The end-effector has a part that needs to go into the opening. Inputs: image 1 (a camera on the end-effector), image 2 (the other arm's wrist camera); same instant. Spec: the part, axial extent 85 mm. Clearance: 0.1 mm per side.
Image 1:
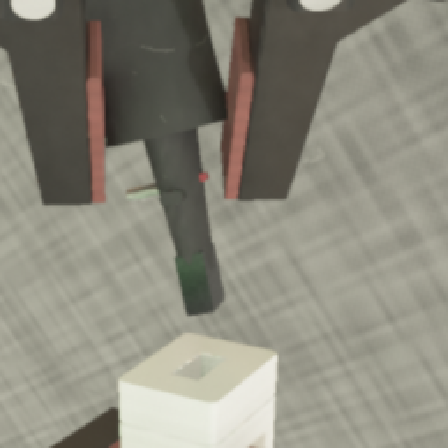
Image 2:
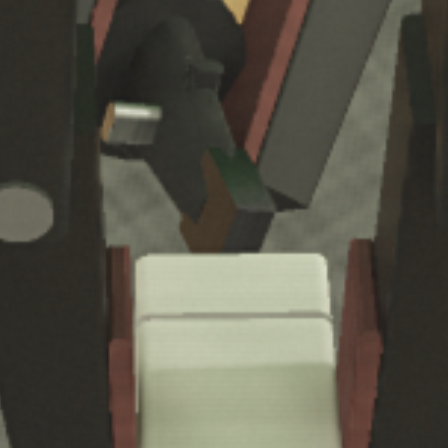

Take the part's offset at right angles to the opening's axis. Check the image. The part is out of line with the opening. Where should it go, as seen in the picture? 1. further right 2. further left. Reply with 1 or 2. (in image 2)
2
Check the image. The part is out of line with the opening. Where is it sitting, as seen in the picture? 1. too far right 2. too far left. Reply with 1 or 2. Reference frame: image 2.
1
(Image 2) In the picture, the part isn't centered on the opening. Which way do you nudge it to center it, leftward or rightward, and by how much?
Leftward, 1.8 mm
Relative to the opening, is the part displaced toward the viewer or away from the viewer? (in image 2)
Toward the viewer
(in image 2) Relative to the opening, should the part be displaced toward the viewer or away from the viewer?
Away from the viewer
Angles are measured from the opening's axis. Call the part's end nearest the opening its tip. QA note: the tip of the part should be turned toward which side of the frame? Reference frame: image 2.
Left
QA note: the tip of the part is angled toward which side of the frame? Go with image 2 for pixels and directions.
Right
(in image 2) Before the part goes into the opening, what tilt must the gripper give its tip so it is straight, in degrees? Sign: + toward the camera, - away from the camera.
-2°
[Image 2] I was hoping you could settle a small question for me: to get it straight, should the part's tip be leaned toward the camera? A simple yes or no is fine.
No
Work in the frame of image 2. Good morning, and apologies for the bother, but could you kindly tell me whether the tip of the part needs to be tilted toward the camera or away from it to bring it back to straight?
Away
